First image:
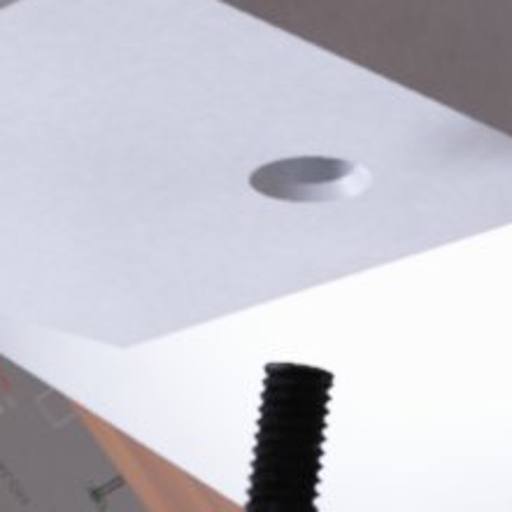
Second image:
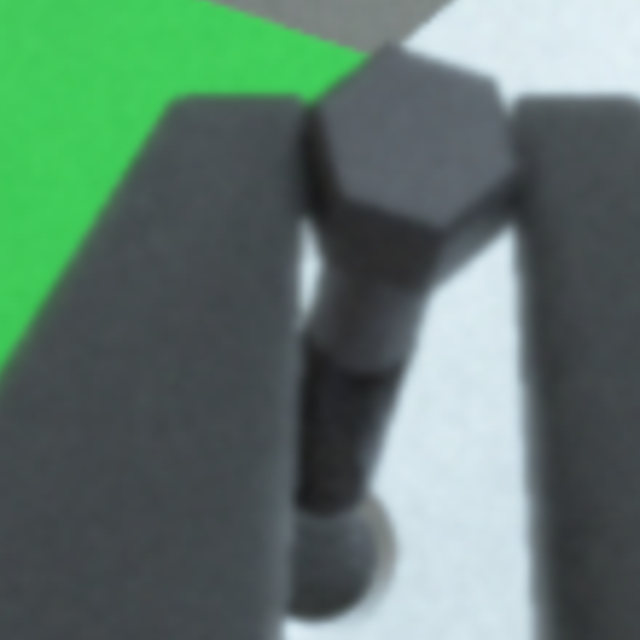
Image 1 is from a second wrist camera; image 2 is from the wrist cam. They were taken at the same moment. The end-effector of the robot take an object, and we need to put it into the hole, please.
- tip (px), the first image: [299, 368]
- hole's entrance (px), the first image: [309, 180]
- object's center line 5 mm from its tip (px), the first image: [288, 453]
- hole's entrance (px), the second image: [311, 551]
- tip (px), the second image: [320, 470]
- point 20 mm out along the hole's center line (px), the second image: [300, 408]
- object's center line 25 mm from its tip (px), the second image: [399, 199]
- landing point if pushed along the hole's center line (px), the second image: [326, 554]
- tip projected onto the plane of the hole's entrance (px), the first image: [299, 179]
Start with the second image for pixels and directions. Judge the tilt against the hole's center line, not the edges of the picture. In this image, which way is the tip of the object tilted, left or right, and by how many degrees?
Left, 9 degrees
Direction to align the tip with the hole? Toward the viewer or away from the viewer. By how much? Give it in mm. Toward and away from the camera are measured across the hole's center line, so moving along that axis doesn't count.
away, 0.2 mm
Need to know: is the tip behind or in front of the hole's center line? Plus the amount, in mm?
in front, 0.2 mm
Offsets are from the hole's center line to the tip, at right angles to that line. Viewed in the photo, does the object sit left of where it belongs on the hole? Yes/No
No
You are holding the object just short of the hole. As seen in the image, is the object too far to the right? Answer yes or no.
Yes
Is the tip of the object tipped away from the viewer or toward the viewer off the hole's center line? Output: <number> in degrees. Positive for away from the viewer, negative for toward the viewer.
-5
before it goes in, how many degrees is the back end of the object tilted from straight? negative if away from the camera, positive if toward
-5°
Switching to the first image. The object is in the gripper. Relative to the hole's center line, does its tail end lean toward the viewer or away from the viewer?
away
